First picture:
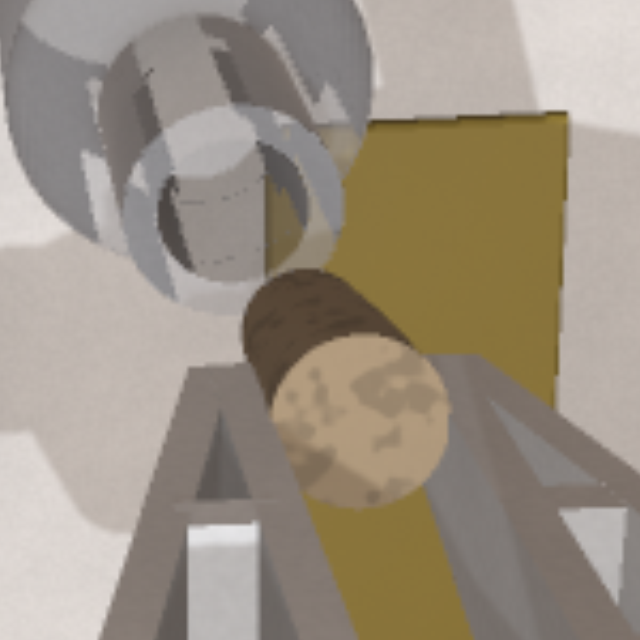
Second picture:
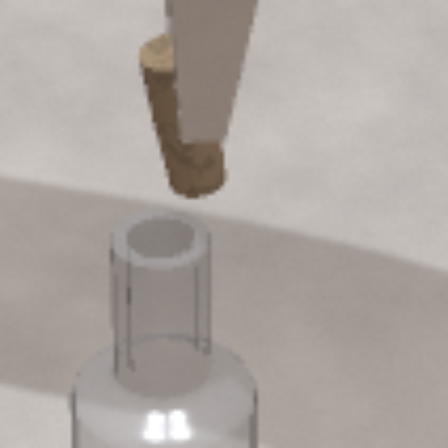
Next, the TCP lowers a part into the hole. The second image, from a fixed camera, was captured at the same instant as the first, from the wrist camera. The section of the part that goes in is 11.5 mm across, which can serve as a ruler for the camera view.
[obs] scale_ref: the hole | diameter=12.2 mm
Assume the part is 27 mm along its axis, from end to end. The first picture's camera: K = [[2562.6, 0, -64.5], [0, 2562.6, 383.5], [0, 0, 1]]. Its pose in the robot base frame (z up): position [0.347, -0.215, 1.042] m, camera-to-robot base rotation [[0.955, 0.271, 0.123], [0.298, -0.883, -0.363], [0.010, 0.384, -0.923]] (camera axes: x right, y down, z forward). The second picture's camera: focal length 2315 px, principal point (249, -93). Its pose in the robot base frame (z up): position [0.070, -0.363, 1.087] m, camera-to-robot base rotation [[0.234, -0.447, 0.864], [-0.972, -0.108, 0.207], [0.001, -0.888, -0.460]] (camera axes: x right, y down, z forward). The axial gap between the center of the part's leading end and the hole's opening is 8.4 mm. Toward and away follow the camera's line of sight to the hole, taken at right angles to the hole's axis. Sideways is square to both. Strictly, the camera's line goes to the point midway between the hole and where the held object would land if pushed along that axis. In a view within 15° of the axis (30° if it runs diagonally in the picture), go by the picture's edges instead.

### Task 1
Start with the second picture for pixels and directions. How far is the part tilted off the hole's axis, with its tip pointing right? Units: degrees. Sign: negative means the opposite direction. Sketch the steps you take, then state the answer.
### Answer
Tip at (198, 181)
10 mm back along its center line: (189, 134)
If it were straight, that would be at (197, 133)
The difference has a component of 8.3 px left
At about 5.75 px/mm, that's 8.3 / 5.75 = 1.4 mm
Its rear end leans asin(1.4 / 10) = 8° that way, so its tip points right
Final answer: 8

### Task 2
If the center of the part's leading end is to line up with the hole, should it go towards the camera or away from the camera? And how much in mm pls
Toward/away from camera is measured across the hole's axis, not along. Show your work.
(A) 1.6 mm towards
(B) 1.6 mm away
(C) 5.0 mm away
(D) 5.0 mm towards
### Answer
The second picture: tip at (198, 181), hole at (160, 238)
The first picture: tip at (304, 330), hole at (233, 211)
Let g be the gap along the axis, d the offset away from the second picture's camera, and s the offset to the right in the second picture
s ≈ 6.7 mm
In the second picture it looks 9.7 mm out along the axis: 0.81 g + 0.58 d - 0.01 s = 9.7
In the first picture it looks 2.0 mm across the axis (right is positive): 0.92 d - 0.39 s = 2.0
Solving: g = 8.5 mm, d = 5.0 mm
Final answer: D

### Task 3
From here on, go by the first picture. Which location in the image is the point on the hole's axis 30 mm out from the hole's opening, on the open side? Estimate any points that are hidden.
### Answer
(284, 351)

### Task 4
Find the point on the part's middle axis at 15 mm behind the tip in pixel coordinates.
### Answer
(333, 377)

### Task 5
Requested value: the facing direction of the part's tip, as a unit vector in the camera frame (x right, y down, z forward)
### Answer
[0.00, -0.25, 0.97]

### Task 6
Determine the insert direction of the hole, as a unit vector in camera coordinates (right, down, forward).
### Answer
[-0.01, -0.38, 0.92]

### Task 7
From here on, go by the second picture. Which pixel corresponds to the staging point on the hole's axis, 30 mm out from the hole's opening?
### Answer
(157, 92)

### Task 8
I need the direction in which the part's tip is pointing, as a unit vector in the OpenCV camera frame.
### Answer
[0.14, 0.87, 0.47]

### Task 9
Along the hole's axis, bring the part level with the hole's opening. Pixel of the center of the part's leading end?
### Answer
(198, 220)

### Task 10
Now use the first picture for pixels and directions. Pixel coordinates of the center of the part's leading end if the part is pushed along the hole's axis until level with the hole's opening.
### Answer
(289, 292)

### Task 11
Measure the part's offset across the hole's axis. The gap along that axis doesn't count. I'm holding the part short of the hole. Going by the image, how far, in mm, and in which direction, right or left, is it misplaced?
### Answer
1.9 mm, right

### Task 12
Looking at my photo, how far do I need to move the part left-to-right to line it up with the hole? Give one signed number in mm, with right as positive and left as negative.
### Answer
-1.9 mm
